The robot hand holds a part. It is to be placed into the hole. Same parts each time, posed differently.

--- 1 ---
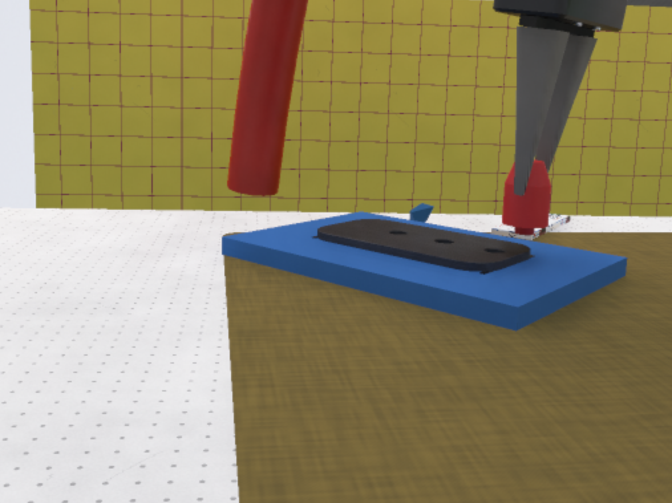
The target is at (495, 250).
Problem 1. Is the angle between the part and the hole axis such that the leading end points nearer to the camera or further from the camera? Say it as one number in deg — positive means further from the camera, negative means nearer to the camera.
0
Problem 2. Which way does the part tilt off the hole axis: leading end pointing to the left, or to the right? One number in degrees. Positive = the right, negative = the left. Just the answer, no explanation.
0

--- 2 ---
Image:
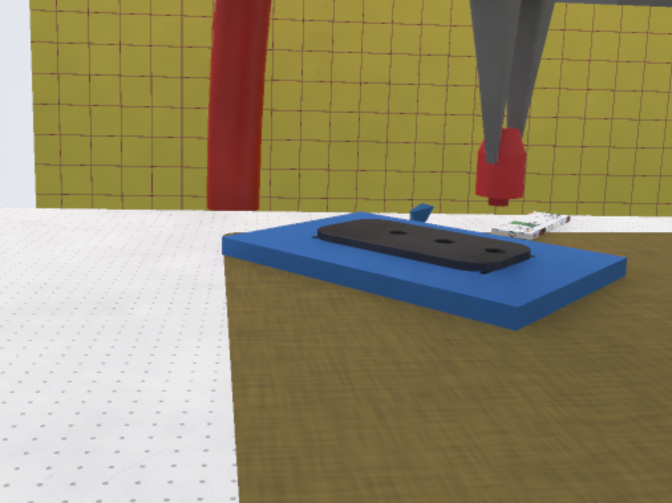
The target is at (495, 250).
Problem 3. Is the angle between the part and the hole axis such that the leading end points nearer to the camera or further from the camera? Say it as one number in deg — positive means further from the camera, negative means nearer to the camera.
0
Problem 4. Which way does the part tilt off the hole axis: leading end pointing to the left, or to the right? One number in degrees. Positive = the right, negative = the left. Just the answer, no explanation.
0

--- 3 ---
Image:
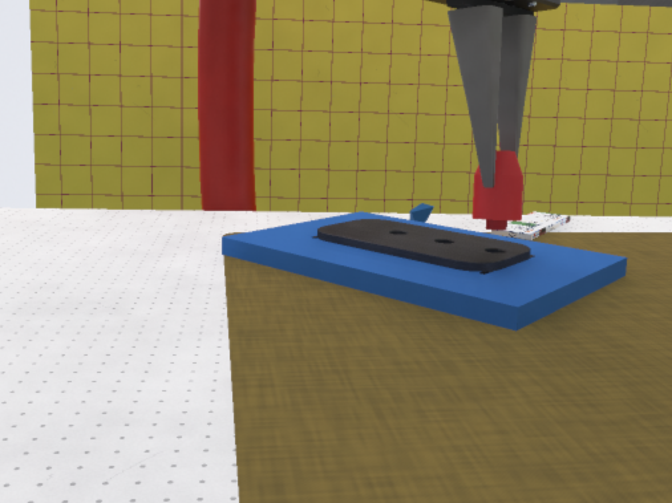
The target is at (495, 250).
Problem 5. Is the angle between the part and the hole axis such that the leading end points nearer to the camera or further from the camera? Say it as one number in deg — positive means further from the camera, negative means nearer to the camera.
-9
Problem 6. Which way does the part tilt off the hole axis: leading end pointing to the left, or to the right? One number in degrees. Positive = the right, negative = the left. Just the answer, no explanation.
1

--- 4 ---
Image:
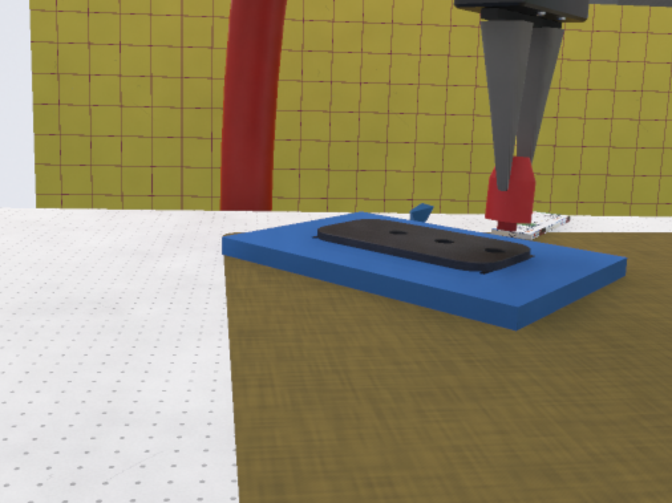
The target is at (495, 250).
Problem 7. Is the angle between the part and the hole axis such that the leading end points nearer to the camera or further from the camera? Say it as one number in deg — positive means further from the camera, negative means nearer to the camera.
-6
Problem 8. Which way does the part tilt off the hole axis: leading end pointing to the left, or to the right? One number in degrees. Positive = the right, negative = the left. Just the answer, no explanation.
-2

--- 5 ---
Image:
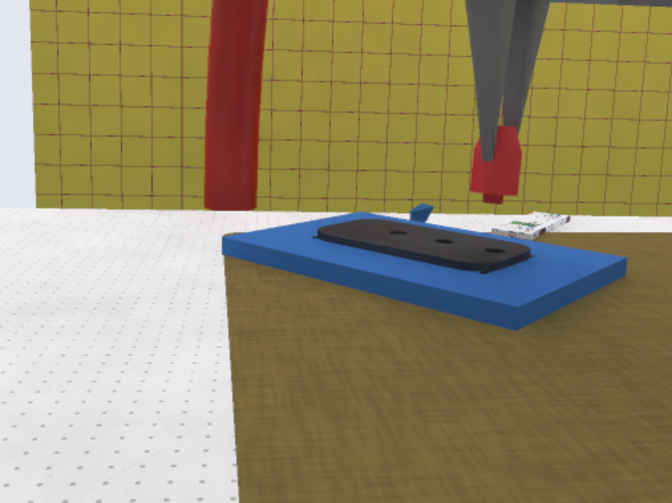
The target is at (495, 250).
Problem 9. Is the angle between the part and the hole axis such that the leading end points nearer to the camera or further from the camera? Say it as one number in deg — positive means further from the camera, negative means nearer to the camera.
-5
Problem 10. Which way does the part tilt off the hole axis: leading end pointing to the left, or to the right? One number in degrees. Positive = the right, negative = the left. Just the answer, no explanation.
-2

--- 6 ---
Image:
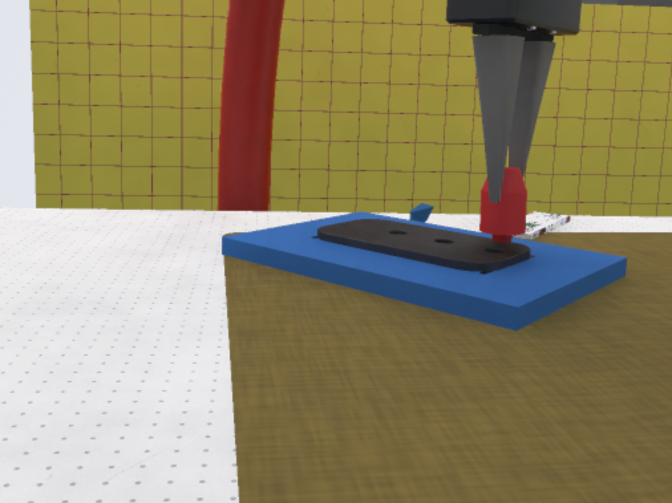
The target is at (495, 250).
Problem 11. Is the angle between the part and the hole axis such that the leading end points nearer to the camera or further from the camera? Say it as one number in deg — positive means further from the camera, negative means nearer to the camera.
-1
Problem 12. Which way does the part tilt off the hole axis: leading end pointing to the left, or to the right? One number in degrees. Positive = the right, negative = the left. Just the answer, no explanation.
2
